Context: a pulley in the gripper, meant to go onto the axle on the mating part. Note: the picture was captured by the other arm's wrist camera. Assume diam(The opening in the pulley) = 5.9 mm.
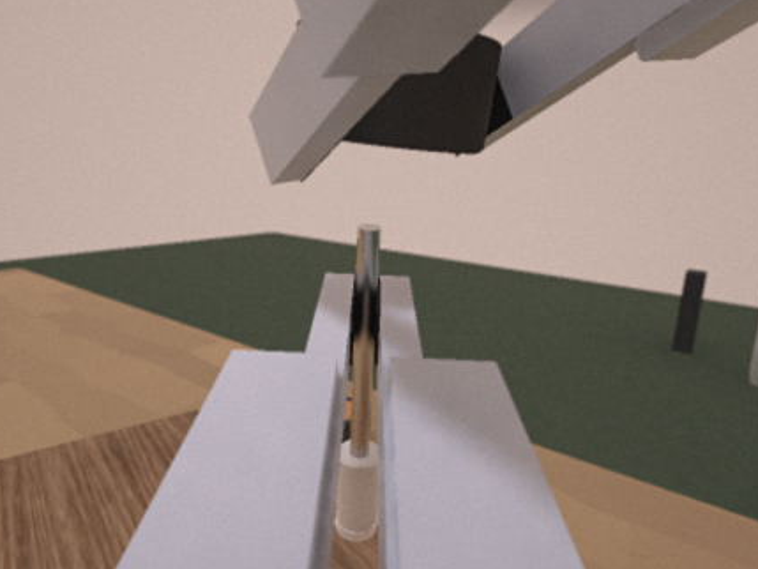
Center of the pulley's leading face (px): [386, 141]
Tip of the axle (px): [369, 227]
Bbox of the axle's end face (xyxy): [357, 223, 381, 230]
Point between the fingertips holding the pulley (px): [375, 138]
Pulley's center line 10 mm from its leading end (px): [391, 95]
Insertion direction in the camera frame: [-0.04, 0.93, 0.37]
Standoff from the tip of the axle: 19 mm
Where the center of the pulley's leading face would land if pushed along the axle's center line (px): [381, 221]

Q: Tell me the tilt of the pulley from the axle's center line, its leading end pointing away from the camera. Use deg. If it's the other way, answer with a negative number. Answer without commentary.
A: -4

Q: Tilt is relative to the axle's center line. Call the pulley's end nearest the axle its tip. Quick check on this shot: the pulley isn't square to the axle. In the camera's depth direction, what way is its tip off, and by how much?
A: Toward the camera, 4°

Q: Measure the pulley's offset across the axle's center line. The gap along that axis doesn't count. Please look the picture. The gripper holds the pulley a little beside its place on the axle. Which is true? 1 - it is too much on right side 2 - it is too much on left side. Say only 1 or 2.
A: 1

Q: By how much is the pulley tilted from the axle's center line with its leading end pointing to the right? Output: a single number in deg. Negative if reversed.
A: -4

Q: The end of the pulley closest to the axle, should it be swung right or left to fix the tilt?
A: It should be swung right.

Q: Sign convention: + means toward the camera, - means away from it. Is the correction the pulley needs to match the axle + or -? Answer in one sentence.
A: The correction is +.
